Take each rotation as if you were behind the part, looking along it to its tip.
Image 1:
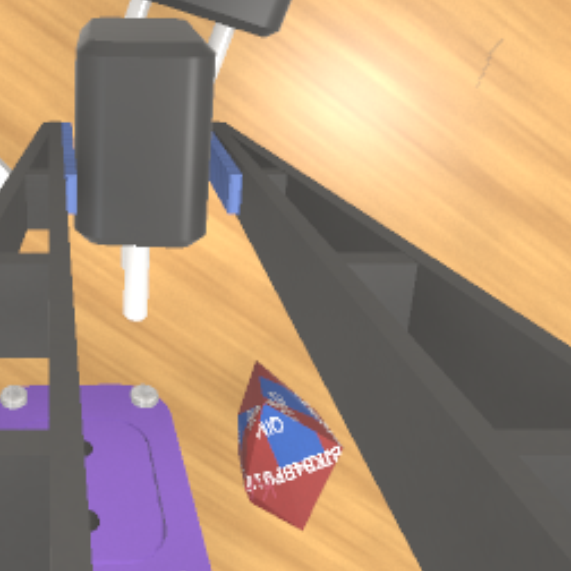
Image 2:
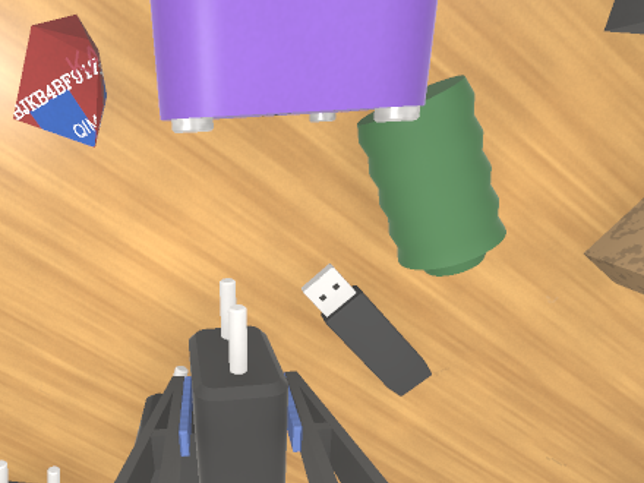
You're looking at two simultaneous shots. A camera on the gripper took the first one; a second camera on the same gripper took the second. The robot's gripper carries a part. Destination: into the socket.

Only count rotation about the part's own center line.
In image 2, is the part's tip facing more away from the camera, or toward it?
Toward

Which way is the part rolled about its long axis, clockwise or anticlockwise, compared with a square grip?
Clockwise
